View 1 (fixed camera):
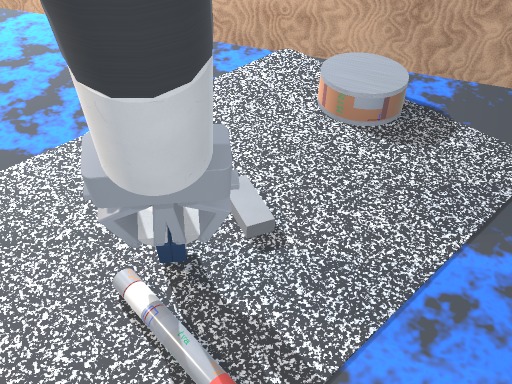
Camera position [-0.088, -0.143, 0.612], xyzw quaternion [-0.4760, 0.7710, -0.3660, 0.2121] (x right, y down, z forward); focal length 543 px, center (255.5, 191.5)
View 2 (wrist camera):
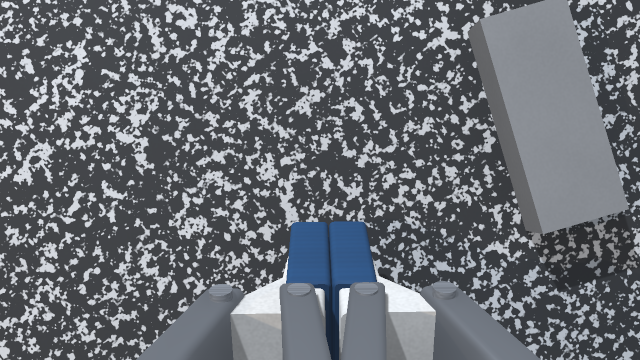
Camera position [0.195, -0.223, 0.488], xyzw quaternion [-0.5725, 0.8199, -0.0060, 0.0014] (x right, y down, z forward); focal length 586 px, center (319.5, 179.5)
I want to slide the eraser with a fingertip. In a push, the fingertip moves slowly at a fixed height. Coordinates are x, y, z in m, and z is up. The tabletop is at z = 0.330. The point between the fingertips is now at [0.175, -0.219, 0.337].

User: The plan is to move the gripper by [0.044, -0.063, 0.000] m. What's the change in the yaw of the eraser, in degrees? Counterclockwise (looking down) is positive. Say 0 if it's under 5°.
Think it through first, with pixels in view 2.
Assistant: The push goes from [328, 266] to [499, 21].
In view 2, it goes mostly up.
The center of mass is at [544, 116].
The push's line passes left of the center of mass.
Pushing up, left of the center of mass, turns it clockwise.
Answer: -28

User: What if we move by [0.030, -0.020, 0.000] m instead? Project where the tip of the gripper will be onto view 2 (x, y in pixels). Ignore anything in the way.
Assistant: [362, 130]

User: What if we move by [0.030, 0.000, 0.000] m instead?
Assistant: [288, 157]

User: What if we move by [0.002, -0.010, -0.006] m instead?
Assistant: [361, 241]
